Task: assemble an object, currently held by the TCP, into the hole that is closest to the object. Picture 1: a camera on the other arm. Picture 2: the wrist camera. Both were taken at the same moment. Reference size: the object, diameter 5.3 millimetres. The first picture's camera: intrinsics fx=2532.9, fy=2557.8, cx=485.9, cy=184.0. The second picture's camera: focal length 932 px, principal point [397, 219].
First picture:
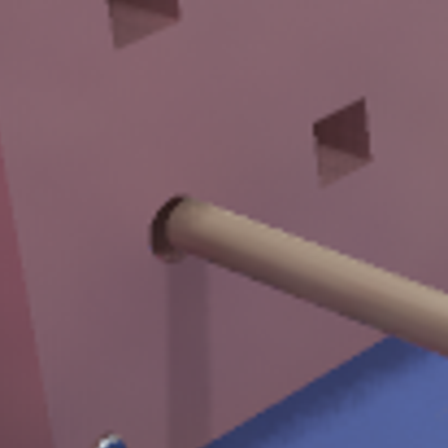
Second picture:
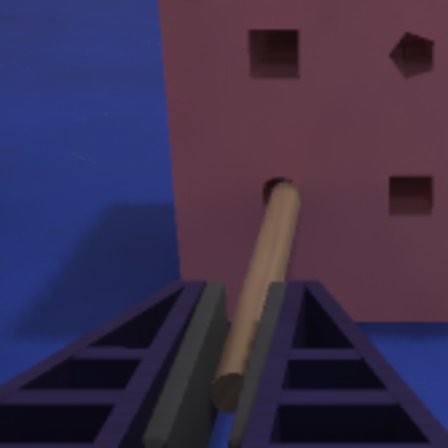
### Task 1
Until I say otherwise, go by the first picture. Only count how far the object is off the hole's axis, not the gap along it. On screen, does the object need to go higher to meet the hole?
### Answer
No
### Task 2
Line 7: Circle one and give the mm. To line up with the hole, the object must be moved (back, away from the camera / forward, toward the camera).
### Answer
Forward, toward the camera, 1.0 mm
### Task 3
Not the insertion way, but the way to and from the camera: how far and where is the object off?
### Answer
1.0 mm too far from the camera
